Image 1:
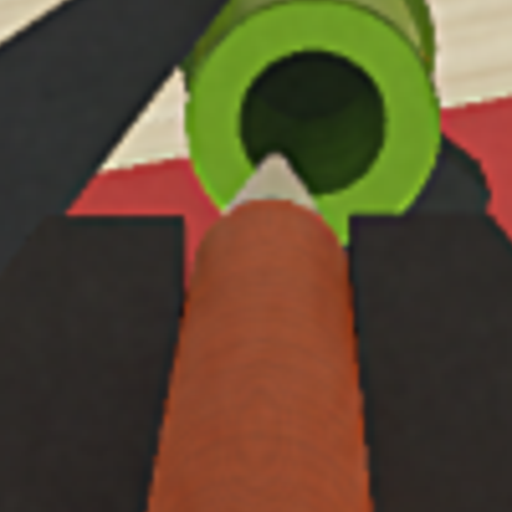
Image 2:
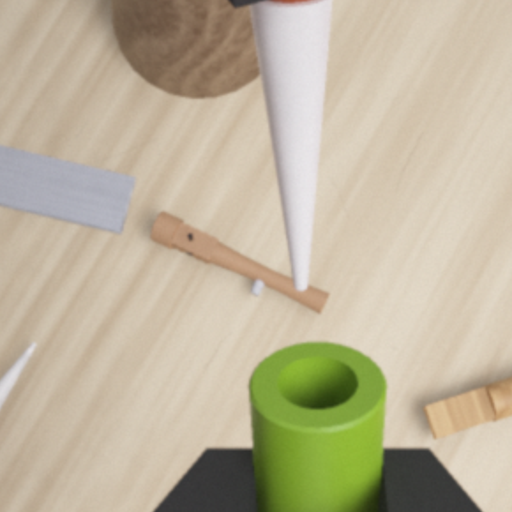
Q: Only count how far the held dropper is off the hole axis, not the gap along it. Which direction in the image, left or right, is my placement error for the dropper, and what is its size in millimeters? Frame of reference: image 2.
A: Left, 1.8 mm
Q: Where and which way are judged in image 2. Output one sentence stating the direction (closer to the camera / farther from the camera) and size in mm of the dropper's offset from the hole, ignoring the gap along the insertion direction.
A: The dropper is 1.5 mm closer to the camera.
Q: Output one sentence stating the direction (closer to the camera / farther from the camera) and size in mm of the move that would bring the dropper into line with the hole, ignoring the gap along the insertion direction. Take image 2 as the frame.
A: Move it 1.5 mm farther from the camera.
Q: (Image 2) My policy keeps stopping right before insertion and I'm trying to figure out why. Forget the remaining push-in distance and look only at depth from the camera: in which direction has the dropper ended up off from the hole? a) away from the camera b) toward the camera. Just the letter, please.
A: b
